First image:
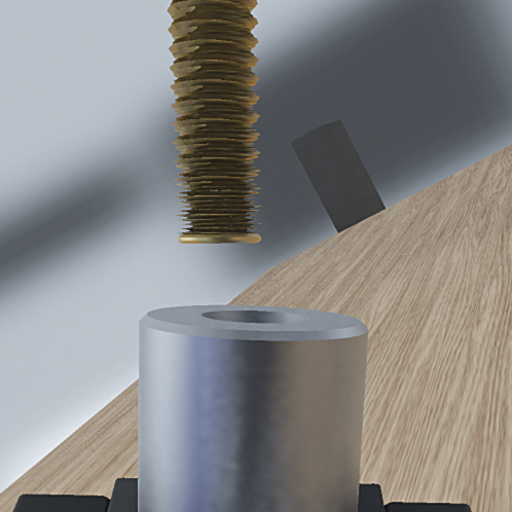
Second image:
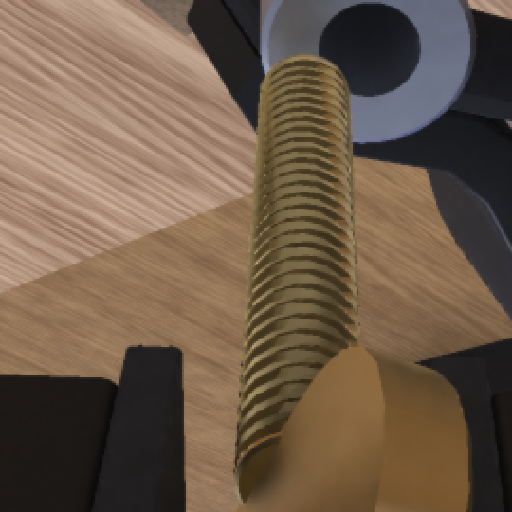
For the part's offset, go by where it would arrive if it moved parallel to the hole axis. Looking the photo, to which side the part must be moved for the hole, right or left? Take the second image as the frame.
Right
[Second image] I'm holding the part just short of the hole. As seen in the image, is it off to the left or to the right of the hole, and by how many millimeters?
To the left, 3.9 mm
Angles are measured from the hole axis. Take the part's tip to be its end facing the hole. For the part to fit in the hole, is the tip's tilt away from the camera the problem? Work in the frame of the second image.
No
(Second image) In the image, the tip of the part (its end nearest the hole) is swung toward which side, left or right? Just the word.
right
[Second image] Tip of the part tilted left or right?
Right
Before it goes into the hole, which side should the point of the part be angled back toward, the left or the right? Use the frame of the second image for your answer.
It should be angled back toward the left.
